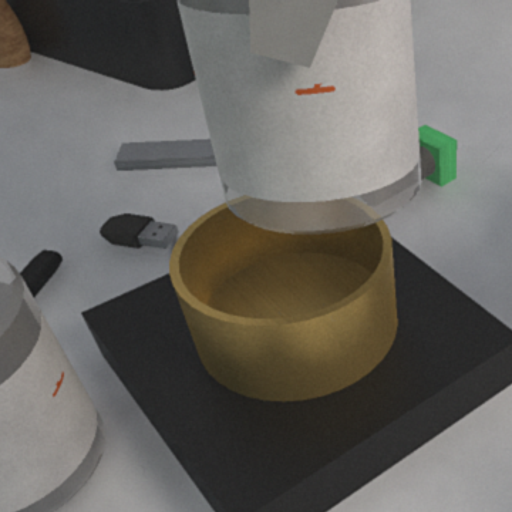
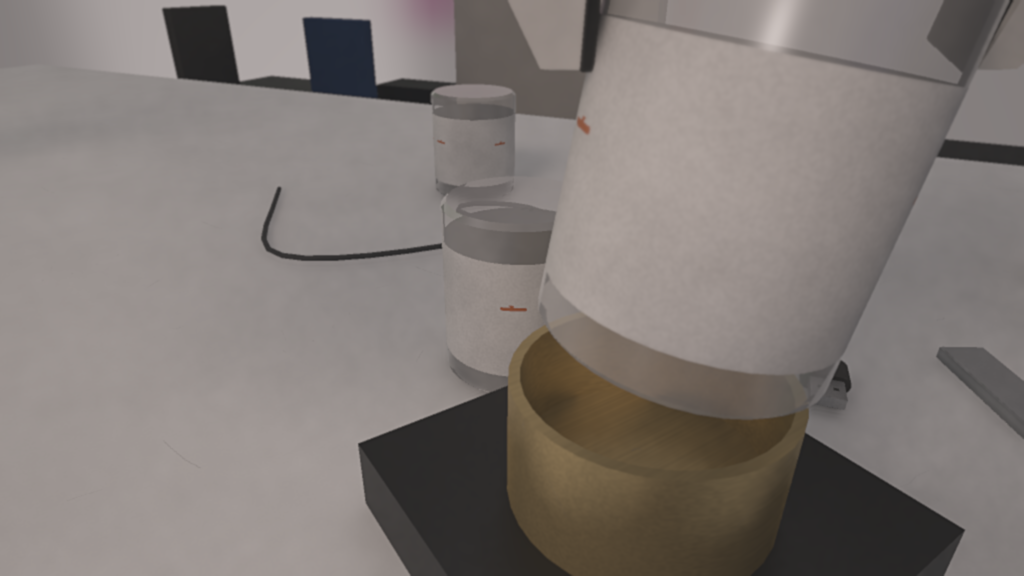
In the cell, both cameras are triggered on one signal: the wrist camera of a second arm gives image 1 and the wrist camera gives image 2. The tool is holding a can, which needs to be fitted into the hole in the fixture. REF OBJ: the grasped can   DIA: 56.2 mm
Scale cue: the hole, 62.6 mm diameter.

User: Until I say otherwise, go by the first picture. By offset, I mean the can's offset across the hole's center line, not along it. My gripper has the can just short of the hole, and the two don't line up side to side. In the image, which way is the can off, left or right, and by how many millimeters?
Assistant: Right, 15.5 mm

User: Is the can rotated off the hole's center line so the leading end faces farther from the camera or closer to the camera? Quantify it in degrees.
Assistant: 9° closer
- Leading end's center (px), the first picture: x=325, y=191
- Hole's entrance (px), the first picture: x=282, y=249
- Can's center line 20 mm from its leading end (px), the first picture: x=315, y=124
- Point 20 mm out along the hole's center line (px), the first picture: x=271, y=195
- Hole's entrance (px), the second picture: x=652, y=376
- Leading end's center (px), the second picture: x=675, y=335
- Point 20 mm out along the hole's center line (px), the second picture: x=662, y=301
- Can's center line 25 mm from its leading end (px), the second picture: x=714, y=217
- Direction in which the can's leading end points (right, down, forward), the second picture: [-0.17, 0.89, 0.43]
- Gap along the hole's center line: 20.7 mm
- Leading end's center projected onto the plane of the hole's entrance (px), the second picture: x=663, y=419
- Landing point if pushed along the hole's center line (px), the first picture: x=333, y=247

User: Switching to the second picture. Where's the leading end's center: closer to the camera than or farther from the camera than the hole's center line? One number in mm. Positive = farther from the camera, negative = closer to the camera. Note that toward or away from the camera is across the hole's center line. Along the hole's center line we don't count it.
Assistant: -15.4

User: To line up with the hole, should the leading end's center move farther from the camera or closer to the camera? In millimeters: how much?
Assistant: 15.4 mm farther
